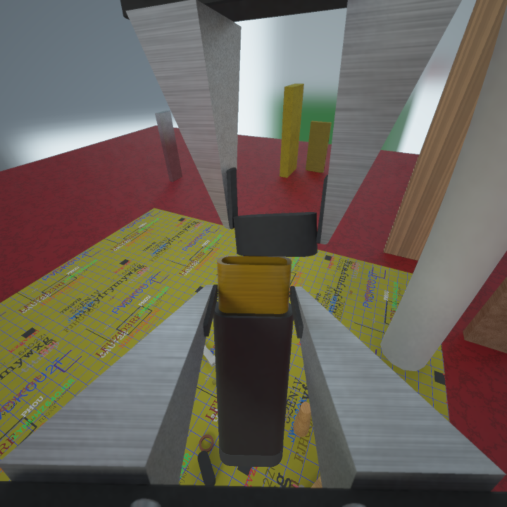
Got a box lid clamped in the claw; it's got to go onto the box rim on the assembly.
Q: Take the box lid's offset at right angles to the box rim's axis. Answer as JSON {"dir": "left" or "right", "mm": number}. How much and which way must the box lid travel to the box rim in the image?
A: {"dir": "left", "mm": 9.6}

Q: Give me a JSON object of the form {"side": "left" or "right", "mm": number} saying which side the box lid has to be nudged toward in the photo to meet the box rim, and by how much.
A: {"side": "left", "mm": 9.6}

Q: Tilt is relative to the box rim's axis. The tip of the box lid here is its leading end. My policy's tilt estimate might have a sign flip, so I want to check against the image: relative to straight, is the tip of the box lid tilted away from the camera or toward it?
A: The tip is tilted toward the camera.

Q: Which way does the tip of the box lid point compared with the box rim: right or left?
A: Right

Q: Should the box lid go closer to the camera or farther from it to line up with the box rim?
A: Closer

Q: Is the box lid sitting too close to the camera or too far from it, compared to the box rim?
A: Too far
